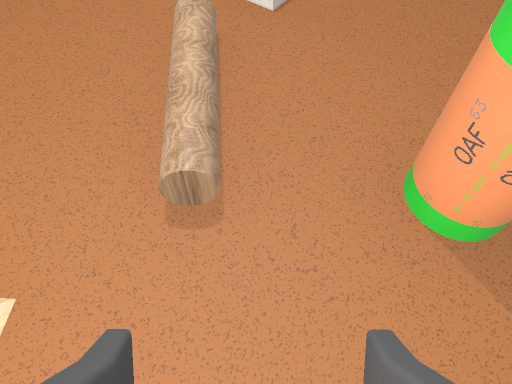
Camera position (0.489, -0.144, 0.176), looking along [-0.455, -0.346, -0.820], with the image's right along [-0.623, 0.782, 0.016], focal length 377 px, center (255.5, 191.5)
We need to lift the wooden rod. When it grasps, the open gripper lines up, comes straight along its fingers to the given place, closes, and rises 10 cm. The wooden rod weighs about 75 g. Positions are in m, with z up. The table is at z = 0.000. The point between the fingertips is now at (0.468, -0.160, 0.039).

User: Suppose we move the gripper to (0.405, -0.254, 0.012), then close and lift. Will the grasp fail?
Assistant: No

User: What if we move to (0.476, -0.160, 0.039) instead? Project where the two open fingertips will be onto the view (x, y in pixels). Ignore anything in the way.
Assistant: (115, 378) and (354, 378)

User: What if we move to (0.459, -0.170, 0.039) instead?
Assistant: (135, 318) and (353, 318)

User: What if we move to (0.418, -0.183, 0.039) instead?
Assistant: (188, 222) and (374, 223)

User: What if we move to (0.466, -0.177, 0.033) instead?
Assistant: (113, 327) and (324, 328)

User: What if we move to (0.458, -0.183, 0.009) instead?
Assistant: (133, 318) and (312, 318)

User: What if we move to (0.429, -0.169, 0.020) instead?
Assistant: (201, 279) and (381, 279)
